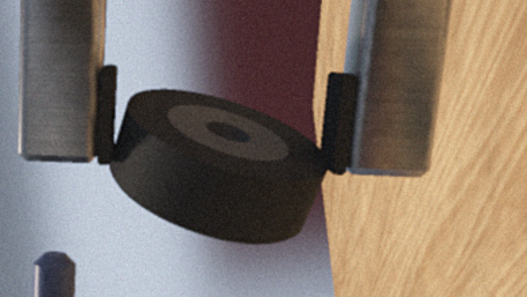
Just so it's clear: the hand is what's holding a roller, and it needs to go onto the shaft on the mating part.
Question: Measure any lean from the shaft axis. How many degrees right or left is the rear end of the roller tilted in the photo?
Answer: 14° right.
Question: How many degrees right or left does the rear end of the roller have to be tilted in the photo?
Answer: 14° left.
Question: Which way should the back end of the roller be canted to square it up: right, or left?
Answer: It should be canted left.
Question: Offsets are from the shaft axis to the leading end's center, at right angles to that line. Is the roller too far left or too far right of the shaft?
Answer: right
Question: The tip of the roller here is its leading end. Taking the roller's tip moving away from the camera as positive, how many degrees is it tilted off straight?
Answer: 15°
